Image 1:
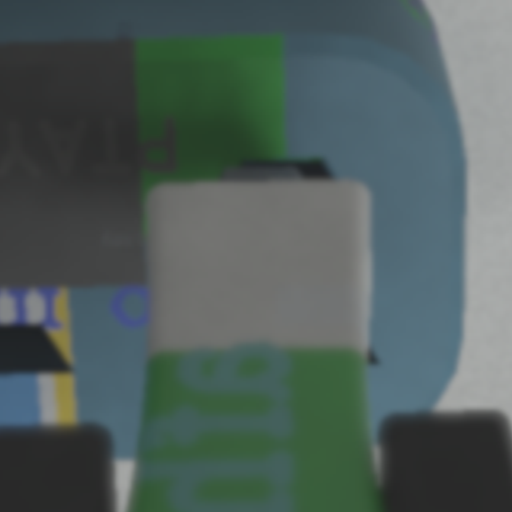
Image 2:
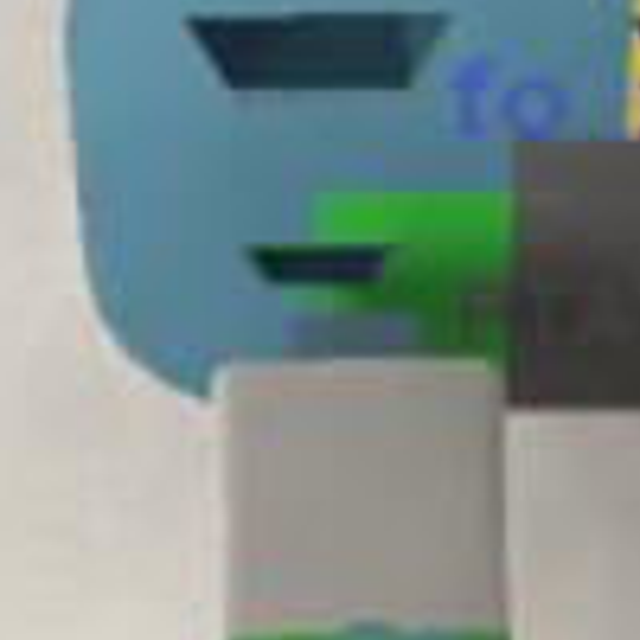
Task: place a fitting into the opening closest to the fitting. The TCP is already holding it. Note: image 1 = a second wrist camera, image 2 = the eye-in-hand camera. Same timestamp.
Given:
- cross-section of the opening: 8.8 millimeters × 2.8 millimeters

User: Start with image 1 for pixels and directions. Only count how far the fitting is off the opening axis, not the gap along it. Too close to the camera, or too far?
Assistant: Too close.
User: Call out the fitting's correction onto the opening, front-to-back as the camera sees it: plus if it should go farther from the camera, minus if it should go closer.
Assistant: +2 mm
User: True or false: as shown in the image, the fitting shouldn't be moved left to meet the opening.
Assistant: True
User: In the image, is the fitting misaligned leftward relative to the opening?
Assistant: Yes
